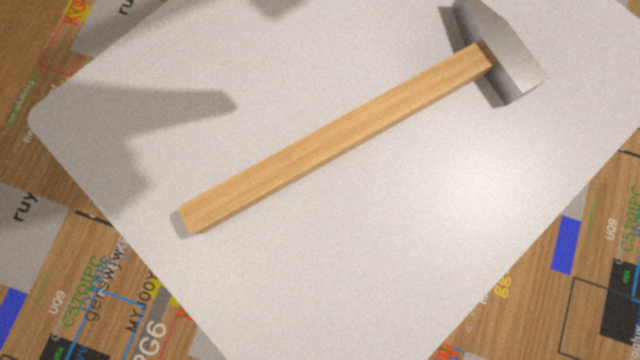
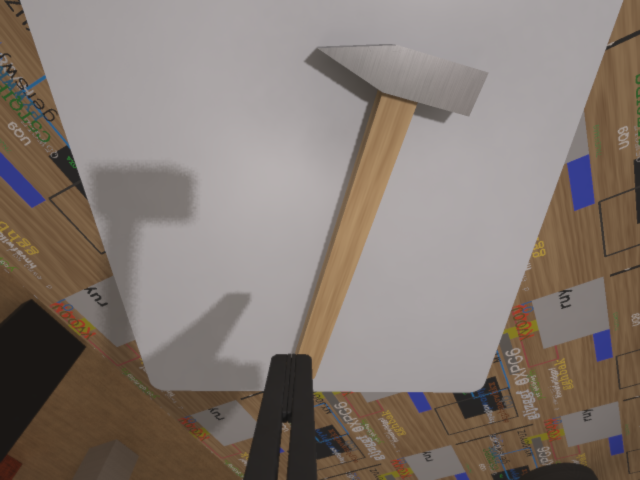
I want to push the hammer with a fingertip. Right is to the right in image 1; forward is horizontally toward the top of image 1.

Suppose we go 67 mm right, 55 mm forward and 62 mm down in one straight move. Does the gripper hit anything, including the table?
No
